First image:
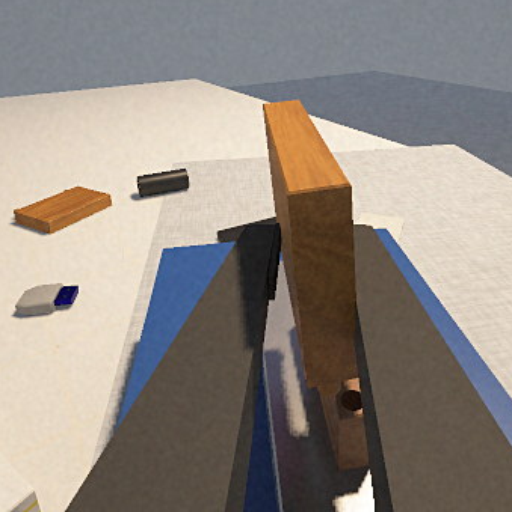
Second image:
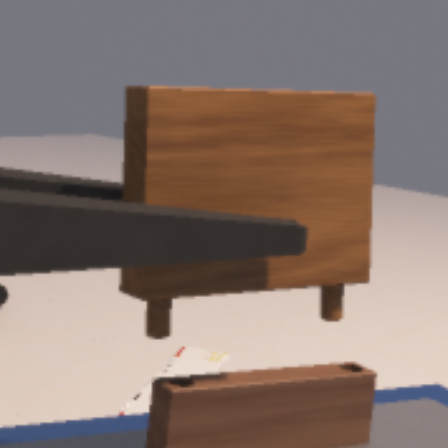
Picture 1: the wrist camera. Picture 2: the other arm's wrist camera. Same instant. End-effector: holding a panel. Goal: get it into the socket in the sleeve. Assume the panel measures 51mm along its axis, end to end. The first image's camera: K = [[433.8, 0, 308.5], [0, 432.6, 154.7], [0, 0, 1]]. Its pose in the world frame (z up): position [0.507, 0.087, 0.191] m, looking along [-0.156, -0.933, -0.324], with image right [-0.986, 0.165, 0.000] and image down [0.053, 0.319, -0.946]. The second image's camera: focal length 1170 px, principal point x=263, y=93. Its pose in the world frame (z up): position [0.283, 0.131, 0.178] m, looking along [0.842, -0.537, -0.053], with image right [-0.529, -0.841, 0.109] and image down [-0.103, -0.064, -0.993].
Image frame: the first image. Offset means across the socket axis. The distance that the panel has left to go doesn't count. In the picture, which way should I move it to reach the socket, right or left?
right
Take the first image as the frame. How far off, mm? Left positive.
5.2 mm
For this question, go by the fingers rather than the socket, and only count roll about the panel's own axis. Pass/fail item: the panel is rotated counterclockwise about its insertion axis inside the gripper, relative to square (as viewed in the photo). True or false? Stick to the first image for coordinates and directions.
True
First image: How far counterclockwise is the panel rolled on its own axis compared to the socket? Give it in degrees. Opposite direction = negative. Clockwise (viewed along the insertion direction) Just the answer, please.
-1
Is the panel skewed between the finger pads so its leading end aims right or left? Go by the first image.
right
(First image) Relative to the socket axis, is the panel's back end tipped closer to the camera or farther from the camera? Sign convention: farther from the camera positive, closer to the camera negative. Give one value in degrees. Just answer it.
-3
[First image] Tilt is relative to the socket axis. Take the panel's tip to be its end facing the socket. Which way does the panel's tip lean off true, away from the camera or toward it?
Away
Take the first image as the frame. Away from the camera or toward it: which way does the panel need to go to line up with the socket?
away
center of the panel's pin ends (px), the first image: x=311, y=317
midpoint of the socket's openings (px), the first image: x=331, y=333
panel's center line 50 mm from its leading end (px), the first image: x=295, y=138
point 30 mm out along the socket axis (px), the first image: x=332, y=238
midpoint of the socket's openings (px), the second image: x=269, y=374
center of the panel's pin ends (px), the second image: x=248, y=327
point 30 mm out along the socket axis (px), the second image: x=285, y=235
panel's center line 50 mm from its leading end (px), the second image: x=255, y=95
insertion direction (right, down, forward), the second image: [-0.11, 0.99, 0.05]
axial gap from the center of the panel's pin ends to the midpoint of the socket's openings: 8.6 mm
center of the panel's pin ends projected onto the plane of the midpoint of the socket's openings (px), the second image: x=244, y=367
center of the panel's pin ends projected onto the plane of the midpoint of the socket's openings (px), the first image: x=311, y=343
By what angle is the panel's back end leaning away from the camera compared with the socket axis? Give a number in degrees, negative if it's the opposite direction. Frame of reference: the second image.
3
